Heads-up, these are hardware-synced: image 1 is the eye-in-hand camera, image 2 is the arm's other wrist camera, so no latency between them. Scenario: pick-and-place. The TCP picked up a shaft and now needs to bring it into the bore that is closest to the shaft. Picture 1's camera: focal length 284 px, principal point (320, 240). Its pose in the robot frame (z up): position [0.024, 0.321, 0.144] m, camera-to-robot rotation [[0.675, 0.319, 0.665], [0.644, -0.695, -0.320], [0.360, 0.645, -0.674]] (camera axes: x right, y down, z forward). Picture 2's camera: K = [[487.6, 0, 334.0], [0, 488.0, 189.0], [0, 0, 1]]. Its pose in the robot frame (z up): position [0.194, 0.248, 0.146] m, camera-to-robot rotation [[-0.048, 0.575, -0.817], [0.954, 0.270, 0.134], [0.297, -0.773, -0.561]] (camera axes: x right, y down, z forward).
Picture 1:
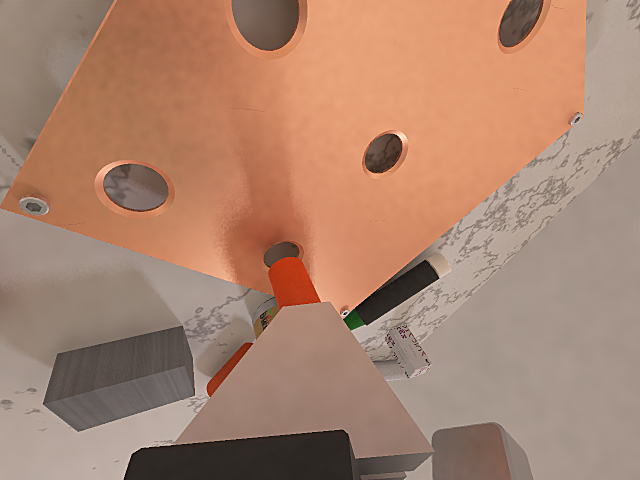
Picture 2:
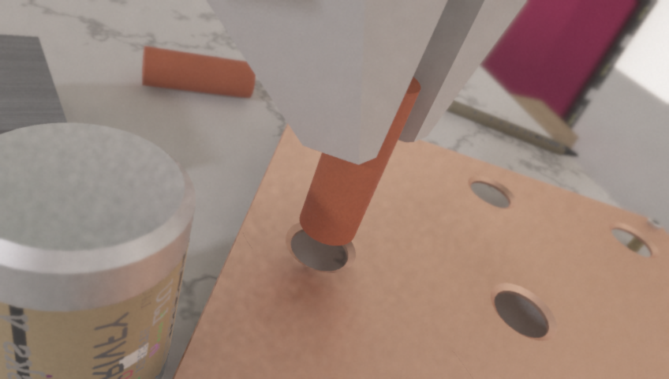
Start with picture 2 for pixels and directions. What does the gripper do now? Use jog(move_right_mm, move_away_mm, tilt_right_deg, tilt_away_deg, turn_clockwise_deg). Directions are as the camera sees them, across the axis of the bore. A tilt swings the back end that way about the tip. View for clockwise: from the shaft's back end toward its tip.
jog(0.4, -0.2, 0, 0, 0)
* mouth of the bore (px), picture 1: (282, 257)
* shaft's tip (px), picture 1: (286, 270)
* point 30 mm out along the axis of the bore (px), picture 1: (305, 315)
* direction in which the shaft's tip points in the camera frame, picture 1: [-0.36, -0.64, 0.67]
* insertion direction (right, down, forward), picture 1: [-0.36, -0.64, 0.67]
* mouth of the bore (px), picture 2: (321, 245)
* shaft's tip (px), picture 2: (327, 224)
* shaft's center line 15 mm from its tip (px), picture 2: (345, 179)
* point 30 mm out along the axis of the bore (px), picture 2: (357, 153)
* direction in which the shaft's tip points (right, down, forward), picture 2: [-0.30, 0.77, 0.56]
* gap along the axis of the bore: 7.2 mm
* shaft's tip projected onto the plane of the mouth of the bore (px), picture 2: (319, 244)
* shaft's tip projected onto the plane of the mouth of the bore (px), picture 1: (281, 258)
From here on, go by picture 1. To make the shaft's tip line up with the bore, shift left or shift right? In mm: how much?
right, 0.5 mm
